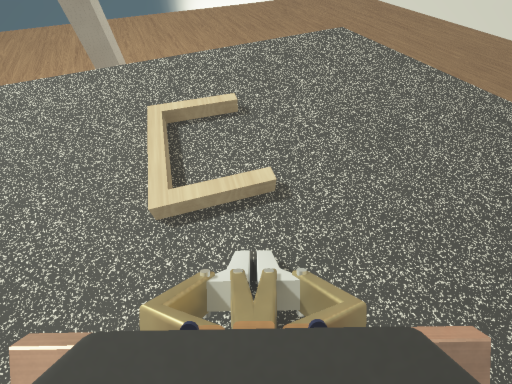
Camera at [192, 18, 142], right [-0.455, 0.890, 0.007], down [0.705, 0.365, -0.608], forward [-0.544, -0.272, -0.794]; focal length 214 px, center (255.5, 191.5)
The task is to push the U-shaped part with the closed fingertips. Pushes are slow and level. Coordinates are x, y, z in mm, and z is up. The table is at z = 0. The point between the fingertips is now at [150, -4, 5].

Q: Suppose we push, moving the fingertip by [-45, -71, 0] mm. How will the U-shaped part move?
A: It slides along with almost no turn.

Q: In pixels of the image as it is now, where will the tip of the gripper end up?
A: [204, 176]

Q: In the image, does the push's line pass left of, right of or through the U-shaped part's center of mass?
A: Through it
